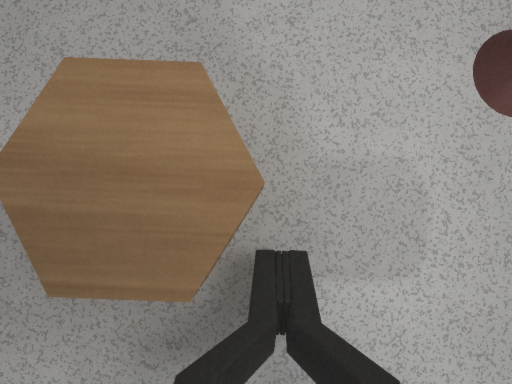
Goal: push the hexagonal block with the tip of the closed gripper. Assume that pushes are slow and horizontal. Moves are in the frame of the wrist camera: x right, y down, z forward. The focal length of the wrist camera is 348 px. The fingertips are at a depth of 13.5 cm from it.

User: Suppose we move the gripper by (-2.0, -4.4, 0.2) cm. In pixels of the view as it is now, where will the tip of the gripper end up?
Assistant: (229, 155)

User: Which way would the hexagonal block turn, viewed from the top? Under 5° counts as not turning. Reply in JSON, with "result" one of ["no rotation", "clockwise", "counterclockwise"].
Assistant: {"result": "counterclockwise"}
